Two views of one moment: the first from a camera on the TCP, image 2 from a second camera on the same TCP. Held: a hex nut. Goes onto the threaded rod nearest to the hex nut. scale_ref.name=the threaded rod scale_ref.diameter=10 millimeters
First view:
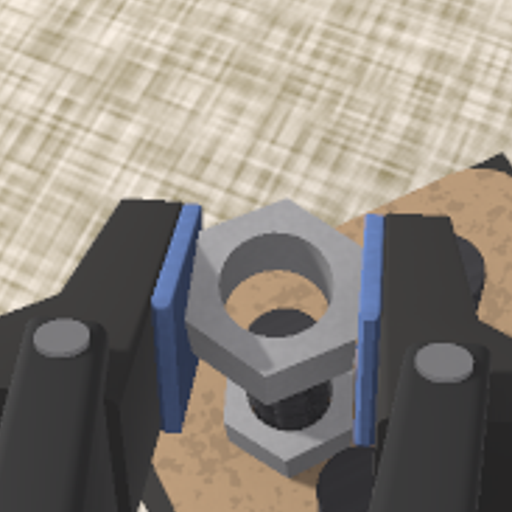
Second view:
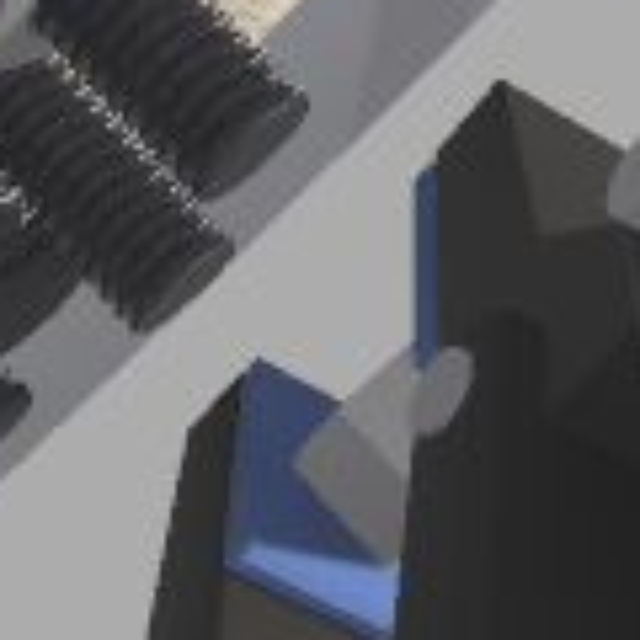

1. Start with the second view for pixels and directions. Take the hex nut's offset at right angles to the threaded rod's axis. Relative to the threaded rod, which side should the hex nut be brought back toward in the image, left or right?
Right
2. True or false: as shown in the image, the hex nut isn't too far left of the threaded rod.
False
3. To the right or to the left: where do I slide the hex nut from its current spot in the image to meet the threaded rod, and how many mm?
To the right, 2.0 mm
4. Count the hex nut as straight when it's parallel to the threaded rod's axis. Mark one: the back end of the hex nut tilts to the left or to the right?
left
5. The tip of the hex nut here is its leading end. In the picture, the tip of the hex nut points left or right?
right
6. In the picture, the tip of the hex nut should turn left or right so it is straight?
left
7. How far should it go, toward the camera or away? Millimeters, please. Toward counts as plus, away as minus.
-2.9 mm
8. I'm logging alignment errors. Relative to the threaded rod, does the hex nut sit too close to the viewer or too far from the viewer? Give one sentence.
It sits too close to the viewer.
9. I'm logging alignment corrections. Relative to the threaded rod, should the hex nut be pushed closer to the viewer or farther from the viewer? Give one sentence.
It should be pushed farther from the viewer.
